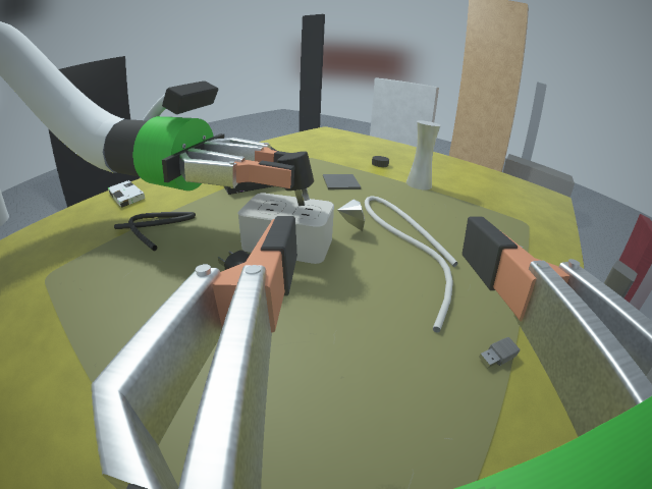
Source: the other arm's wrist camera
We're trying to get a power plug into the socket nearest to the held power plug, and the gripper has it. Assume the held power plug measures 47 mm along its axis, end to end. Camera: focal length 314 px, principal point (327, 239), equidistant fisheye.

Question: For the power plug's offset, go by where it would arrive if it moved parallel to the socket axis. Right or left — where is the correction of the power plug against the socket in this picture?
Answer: Right

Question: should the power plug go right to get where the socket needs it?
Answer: yes

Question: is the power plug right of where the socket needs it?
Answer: no

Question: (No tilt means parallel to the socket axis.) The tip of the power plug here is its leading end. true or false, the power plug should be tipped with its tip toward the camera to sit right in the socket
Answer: false

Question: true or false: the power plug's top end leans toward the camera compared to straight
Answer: false

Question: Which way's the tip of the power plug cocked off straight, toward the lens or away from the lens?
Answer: Toward

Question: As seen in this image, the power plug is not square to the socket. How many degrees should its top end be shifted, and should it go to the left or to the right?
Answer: 14 degrees, to the right

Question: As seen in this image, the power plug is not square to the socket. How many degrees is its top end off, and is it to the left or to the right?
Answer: 14 degrees, to the left

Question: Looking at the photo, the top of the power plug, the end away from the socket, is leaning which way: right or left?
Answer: left
